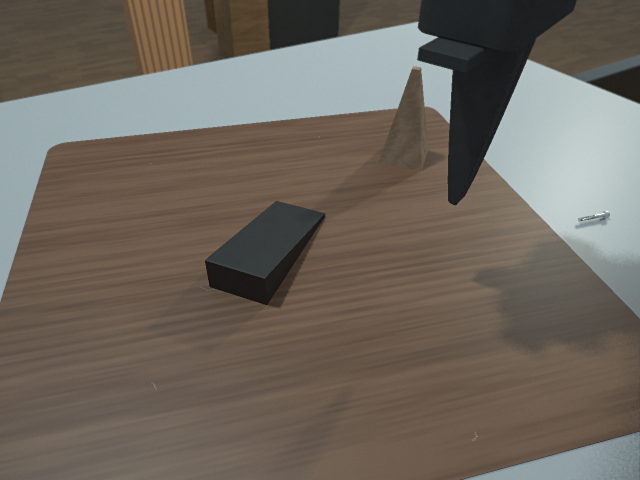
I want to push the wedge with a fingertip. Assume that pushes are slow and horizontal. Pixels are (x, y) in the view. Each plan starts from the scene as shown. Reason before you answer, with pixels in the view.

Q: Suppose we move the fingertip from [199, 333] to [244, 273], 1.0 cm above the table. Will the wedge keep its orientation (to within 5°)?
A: Center of mass: [263, 251]
The line of the push goes through the center of mass.
That leaves almost no lever to turn it.
Answer: Yes

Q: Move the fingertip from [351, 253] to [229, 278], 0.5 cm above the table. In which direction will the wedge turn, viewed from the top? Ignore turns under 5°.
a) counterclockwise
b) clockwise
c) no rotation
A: Center of mass: [263, 251]
Looking along the push, its line passes 1.6 cm left of the center of mass.
Pushing on the left turns it clockwise.
Answer: b

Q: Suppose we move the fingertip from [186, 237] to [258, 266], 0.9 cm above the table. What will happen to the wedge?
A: Center of mass: [263, 251]
Looking along the push, its line passes 1.5 cm right of the center of mass.
Pushing on the right turns it counterclockwise.
Answer: It slides, and turns counterclockwise by about 25° (seen from above).
